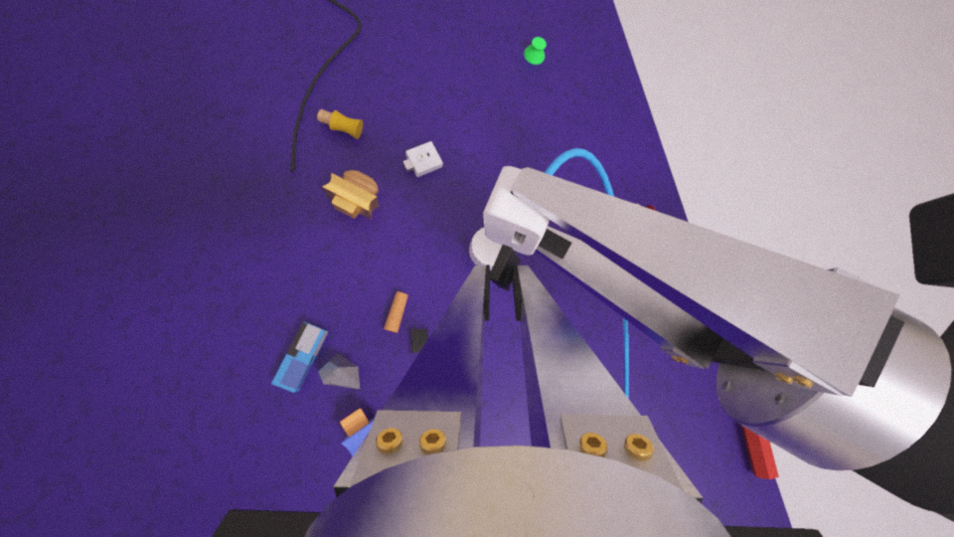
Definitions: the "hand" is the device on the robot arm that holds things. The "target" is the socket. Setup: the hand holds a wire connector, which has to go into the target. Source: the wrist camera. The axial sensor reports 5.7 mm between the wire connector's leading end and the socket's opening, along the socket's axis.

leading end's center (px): [512, 252]
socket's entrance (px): [518, 239]
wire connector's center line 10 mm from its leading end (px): [503, 272]
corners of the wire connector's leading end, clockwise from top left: [502, 243], [512, 247], [521, 260], [511, 257]
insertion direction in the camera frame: [0.39, -0.91, 0.11]
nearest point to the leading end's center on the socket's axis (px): [513, 250]
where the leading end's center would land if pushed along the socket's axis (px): [516, 241]
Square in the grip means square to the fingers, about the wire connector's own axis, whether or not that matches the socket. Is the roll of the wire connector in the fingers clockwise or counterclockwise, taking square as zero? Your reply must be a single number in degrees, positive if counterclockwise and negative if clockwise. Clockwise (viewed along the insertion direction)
+14
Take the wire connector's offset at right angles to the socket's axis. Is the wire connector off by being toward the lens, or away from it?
Away from the lens, 6.3 mm.
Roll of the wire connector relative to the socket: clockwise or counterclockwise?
counterclockwise
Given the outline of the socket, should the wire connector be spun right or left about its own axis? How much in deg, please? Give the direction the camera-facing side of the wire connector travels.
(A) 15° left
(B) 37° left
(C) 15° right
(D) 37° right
C
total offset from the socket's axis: 6.3 mm
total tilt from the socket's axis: 1°
